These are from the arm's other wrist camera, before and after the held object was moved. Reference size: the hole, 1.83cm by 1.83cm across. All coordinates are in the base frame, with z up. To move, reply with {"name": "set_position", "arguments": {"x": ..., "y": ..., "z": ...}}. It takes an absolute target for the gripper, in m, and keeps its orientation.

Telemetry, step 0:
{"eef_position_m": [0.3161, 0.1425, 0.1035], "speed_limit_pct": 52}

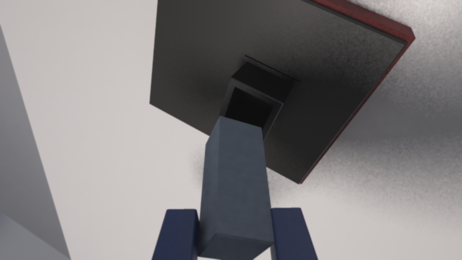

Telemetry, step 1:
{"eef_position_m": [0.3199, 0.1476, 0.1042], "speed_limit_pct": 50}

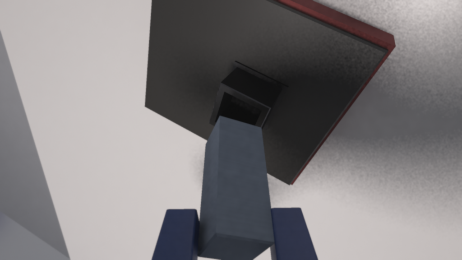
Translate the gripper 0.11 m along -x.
{"name": "set_position", "arguments": {"x": 0.2099, "y": 0.1476, "z": 0.1042}}

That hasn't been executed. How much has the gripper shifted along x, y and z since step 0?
[0.0038, 0.0051, 0.0007]
